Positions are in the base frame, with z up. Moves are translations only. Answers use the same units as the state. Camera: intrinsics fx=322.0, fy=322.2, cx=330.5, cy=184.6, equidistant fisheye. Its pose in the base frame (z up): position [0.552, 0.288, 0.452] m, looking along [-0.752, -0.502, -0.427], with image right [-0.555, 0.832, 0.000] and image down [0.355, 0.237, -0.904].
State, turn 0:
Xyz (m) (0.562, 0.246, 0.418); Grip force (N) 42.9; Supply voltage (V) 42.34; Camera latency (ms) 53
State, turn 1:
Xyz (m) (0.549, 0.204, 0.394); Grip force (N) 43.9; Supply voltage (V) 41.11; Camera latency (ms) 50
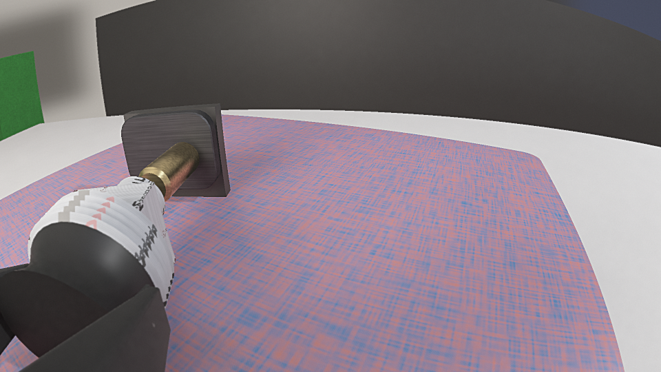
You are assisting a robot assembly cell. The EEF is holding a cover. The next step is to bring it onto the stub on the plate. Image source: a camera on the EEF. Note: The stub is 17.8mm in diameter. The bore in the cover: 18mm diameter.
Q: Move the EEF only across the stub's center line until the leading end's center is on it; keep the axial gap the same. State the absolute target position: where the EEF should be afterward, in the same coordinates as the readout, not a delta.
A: (0.548, 0.205, 0.396)
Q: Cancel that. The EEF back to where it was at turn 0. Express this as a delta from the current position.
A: (0.013, 0.042, 0.024)
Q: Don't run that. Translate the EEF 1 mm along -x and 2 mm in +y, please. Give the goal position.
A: (0.548, 0.206, 0.394)
